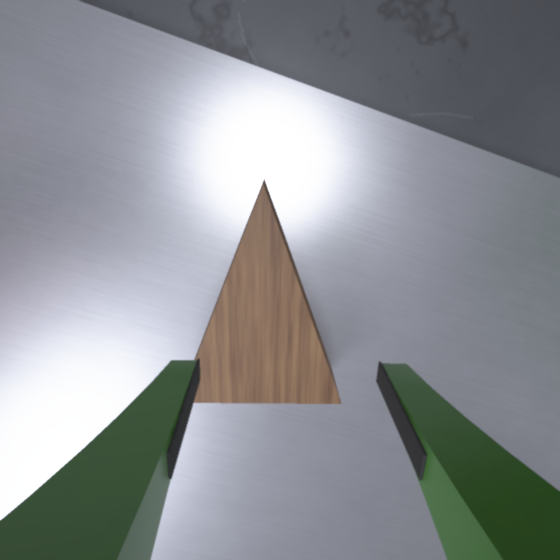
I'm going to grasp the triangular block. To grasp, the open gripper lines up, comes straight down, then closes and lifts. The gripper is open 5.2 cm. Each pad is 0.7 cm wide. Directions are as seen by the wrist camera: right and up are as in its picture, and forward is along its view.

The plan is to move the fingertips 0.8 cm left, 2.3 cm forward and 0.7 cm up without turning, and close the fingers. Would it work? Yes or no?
No

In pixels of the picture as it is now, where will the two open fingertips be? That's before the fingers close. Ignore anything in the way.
(189, 334) and (337, 336)

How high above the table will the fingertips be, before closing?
3.6 cm
